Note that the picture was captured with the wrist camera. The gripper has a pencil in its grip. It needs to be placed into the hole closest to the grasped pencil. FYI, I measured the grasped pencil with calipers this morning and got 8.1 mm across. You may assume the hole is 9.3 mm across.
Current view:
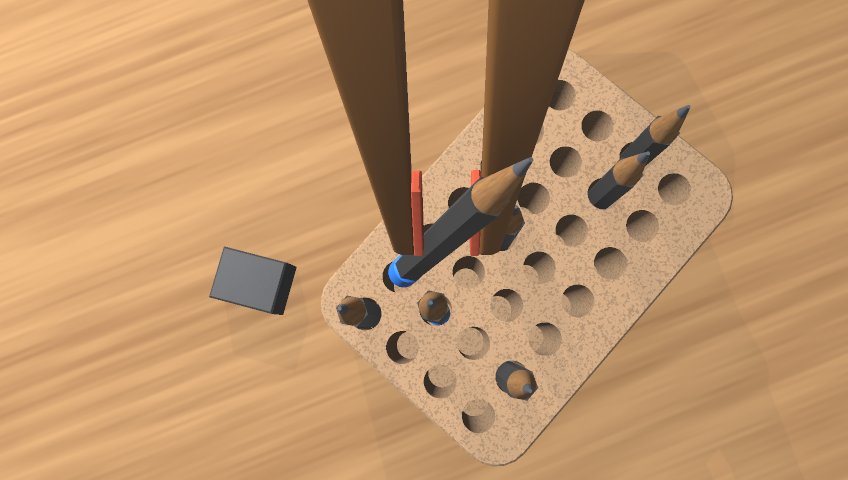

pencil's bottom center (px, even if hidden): [402, 273]
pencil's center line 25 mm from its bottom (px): [426, 251]
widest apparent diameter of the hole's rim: 32 px
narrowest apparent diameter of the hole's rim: 32 px
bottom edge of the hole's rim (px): [398, 292]
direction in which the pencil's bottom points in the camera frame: [-0.26, 0.25, 0.93]
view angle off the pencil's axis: 18°

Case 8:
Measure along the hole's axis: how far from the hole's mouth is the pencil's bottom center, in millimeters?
Unclear from nearly end-on: about 0 to 18 mm. A look from the side would help.
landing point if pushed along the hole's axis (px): [404, 276]
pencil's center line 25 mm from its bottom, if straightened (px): [394, 265]

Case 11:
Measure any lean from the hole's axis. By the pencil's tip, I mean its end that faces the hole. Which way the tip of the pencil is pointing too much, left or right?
It points too much to the left.

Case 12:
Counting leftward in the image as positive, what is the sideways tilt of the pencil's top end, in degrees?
-18°

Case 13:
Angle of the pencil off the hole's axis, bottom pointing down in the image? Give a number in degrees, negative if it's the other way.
8

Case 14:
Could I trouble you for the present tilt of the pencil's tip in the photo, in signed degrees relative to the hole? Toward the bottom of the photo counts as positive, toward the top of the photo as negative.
+8°

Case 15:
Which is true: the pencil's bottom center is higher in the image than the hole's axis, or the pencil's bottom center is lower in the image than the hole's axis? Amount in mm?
0.1 mm higher
